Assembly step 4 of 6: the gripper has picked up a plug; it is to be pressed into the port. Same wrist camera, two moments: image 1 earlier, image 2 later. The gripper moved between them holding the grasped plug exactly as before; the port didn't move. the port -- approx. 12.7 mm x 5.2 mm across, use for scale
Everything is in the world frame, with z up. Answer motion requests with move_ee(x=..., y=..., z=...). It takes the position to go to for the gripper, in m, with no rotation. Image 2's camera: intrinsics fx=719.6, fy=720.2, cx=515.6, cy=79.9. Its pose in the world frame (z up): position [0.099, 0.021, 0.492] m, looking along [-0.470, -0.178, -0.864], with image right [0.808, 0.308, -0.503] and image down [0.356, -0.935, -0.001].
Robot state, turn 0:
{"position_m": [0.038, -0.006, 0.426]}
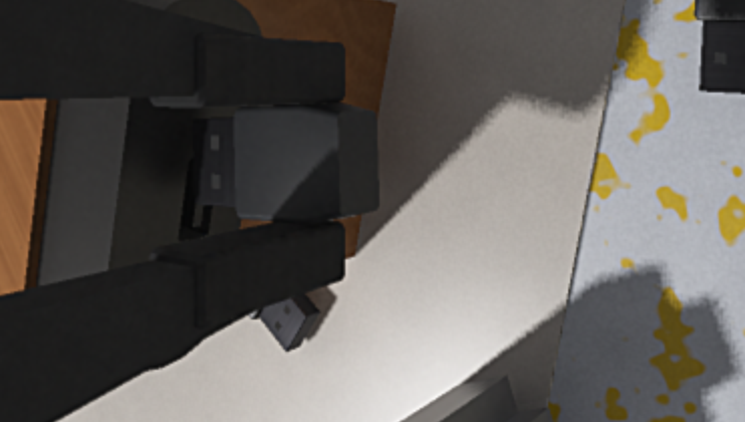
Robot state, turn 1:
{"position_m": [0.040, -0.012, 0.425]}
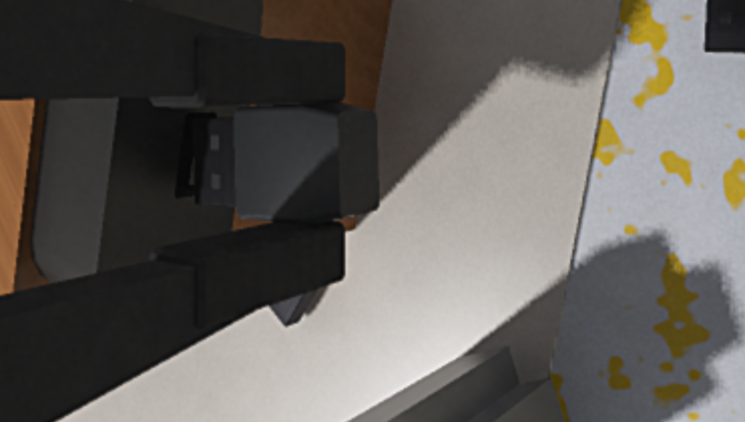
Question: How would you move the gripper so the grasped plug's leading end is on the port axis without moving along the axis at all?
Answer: move_ee(x=0.040, y=-0.012, z=0.425)
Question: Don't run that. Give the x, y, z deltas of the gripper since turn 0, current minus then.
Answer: [0.002, -0.006, -0.001]
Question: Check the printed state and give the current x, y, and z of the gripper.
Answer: [0.040, -0.012, 0.425]
